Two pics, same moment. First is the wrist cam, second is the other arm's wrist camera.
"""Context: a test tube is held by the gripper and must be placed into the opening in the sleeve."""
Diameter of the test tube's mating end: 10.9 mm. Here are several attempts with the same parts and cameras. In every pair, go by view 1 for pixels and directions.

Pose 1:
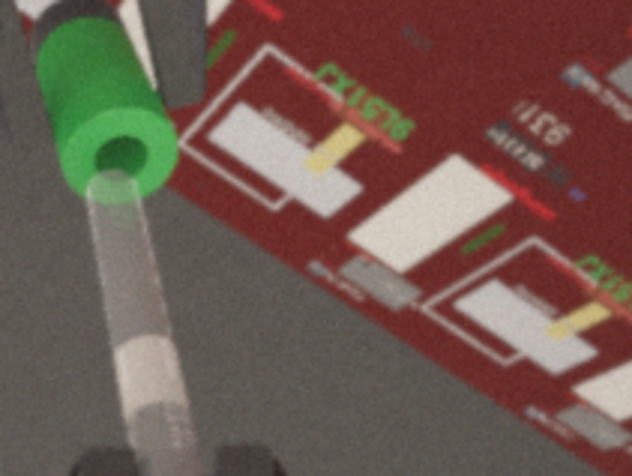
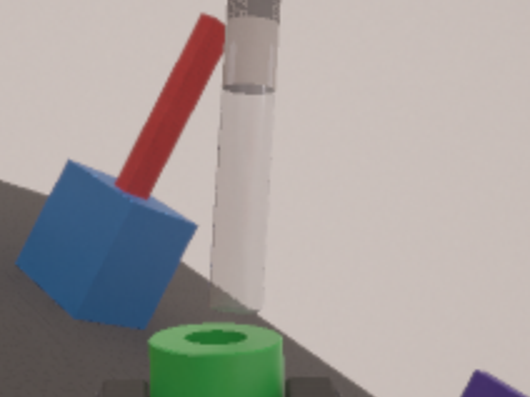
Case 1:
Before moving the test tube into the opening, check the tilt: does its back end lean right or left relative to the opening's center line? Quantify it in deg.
left, 5°
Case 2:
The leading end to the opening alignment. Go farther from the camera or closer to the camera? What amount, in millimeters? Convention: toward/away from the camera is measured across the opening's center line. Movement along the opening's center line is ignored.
closer, 2.7 mm
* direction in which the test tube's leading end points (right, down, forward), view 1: [-0.16, -0.72, 0.68]

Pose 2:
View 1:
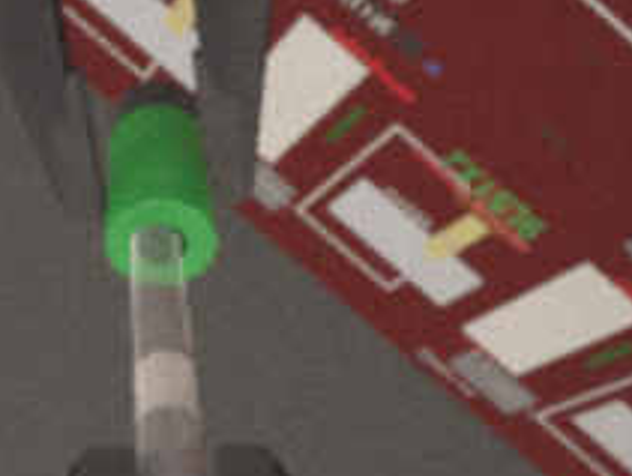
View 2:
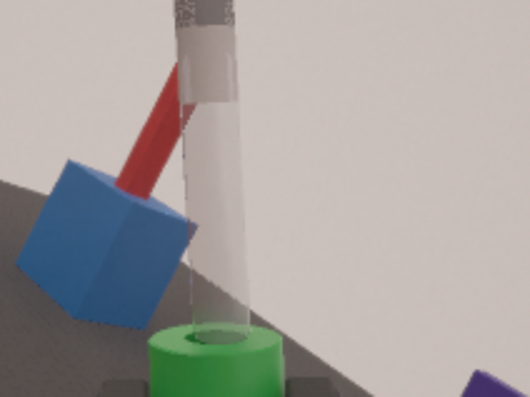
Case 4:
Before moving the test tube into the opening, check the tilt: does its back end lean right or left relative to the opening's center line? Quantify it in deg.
right, 2°
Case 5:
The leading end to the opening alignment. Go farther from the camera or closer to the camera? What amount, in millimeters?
farther, 1.9 mm
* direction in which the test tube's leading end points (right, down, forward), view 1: [-0.02, -0.55, 0.84]

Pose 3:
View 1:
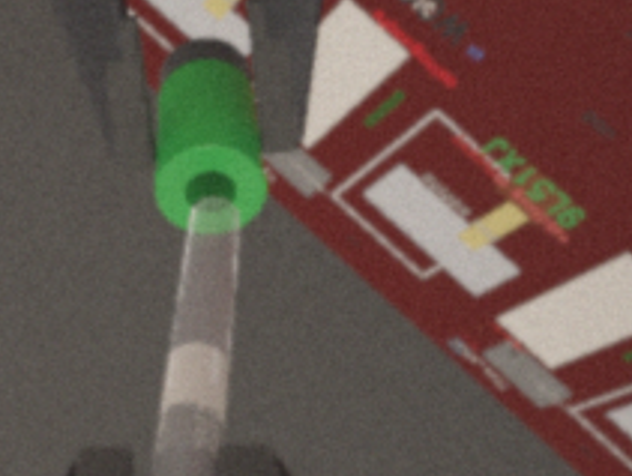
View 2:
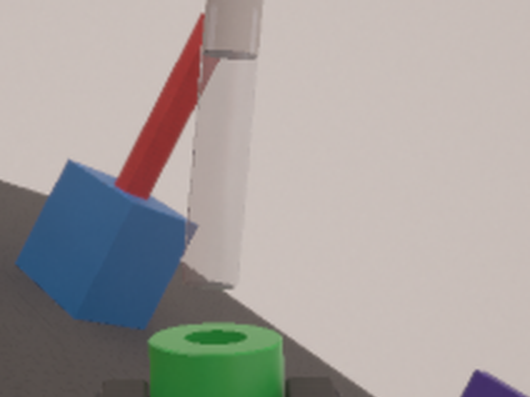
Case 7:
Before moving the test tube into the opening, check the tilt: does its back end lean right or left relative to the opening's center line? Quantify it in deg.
left, 6°
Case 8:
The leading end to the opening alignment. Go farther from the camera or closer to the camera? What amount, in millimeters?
farther, 1.5 mm
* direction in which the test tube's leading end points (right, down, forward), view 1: [0.15, -0.63, 0.76]

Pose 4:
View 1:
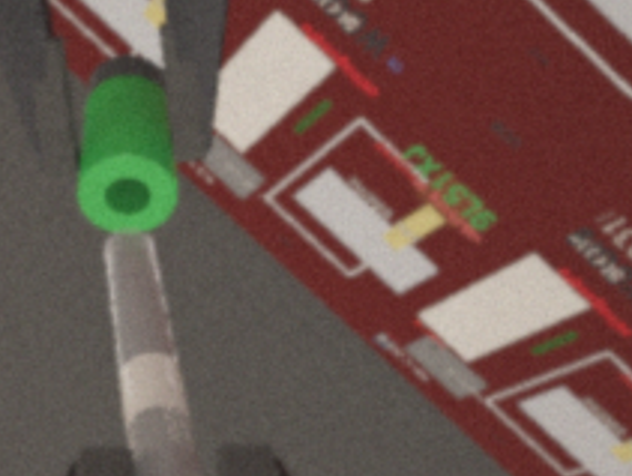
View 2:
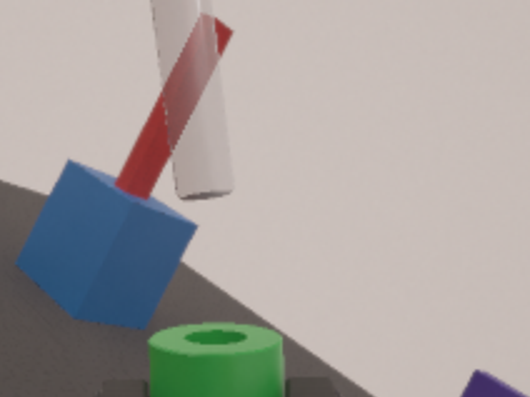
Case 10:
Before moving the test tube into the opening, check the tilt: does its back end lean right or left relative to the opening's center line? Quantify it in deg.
right, 5°
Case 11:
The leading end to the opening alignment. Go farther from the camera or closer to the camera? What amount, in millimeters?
farther, 6.8 mm
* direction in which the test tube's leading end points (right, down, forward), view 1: [-0.09, -0.53, 0.84]

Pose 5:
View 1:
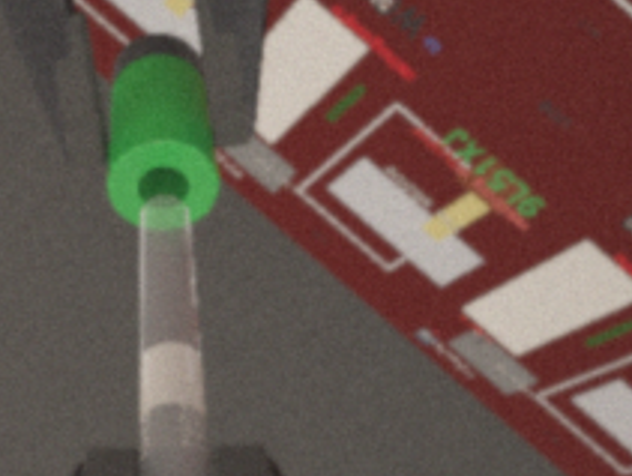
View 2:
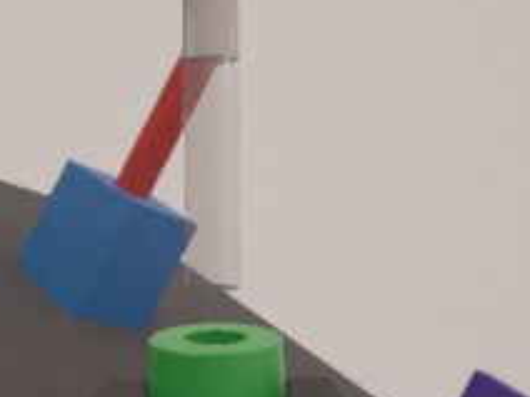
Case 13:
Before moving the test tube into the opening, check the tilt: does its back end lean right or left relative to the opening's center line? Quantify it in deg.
0°
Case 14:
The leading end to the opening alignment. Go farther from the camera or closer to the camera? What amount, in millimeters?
0.0 mm
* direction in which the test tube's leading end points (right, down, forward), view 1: [0.00, -0.64, 0.77]
